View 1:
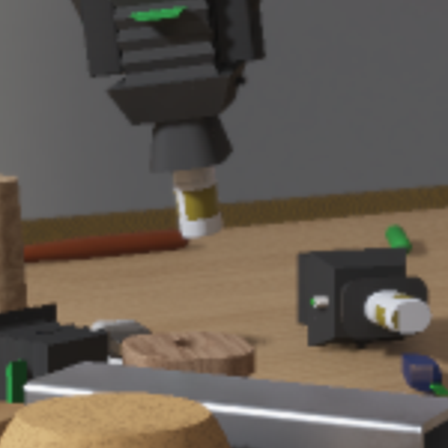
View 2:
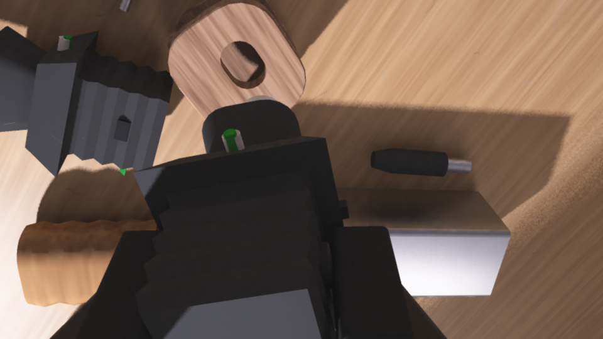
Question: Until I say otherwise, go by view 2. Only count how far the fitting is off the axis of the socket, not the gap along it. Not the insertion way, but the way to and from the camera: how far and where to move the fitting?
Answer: 4.0 mm closer to the camera

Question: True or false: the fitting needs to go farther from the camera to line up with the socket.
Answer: False

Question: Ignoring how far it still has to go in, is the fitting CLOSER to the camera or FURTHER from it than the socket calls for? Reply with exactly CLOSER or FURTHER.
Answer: FURTHER

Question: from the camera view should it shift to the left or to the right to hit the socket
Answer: to the left

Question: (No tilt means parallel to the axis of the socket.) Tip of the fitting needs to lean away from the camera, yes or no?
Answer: Yes

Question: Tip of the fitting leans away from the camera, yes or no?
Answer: No

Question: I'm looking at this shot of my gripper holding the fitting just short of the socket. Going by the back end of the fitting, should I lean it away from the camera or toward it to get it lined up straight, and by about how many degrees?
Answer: Toward the camera, 5°

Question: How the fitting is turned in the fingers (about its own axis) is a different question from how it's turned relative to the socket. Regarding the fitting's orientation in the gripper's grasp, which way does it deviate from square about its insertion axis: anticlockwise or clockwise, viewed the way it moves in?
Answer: Anticlockwise

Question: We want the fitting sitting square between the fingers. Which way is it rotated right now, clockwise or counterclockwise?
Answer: Right now it's rotated counterclockwise, by 11°.

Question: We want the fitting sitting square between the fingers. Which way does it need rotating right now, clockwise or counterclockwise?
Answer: It needs rotating clockwise, by 11°.

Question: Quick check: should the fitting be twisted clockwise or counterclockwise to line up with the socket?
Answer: counterclockwise

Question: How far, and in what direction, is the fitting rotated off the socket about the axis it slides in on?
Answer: 20 degrees clockwise

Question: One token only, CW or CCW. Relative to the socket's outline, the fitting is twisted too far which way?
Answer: CW

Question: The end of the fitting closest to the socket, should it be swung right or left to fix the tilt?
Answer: It should be swung left.

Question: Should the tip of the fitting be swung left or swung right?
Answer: It should be swung left.
